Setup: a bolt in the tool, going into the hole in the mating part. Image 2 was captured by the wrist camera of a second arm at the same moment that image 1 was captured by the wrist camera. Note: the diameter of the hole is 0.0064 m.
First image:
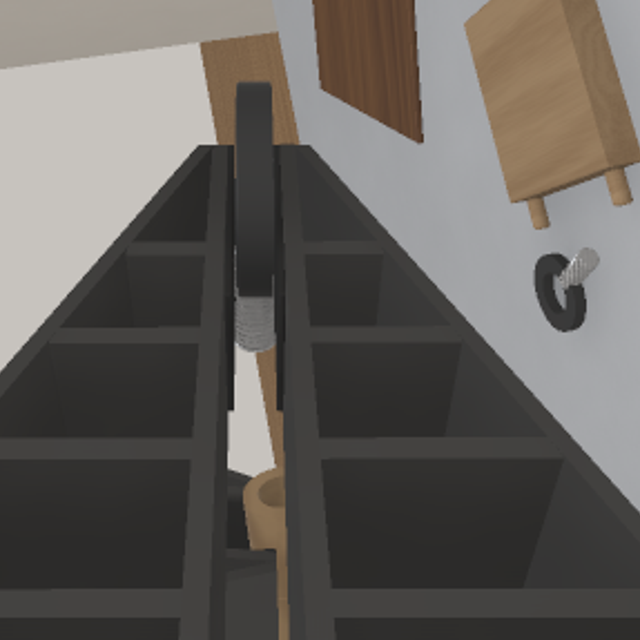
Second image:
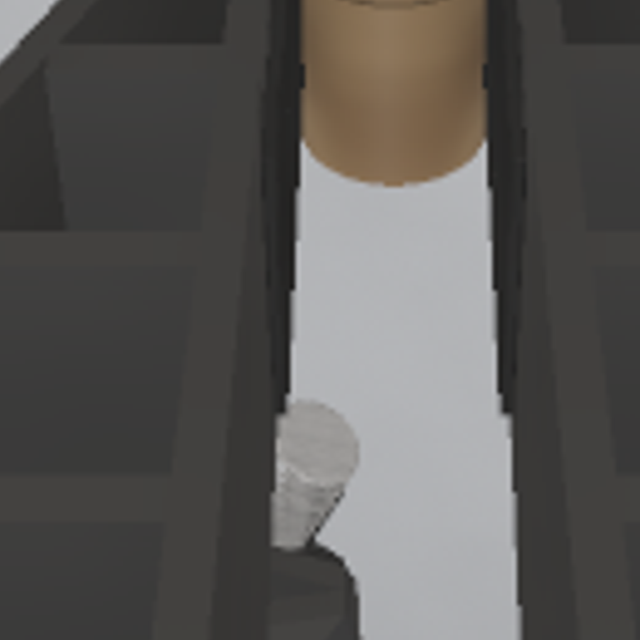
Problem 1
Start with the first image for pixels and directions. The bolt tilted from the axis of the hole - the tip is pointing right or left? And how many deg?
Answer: Left, 5 deg
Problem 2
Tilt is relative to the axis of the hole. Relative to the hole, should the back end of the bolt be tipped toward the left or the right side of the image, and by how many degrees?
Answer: Toward the left side, 5 degrees
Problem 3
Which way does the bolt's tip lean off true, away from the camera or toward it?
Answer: Away
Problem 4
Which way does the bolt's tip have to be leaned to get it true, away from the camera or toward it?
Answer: Toward
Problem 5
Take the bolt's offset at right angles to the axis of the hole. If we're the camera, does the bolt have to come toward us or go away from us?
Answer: away from us
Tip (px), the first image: (255, 334)
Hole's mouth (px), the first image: (282, 491)
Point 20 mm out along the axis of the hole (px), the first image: (262, 352)
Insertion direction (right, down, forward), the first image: [0.13, 0.96, 0.23]
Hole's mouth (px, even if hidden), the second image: (393, 122)
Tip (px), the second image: (317, 440)
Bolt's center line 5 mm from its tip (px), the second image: (288, 485)
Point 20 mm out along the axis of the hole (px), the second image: (393, 378)
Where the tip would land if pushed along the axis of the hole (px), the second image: (308, 126)
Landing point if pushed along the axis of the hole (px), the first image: (281, 515)
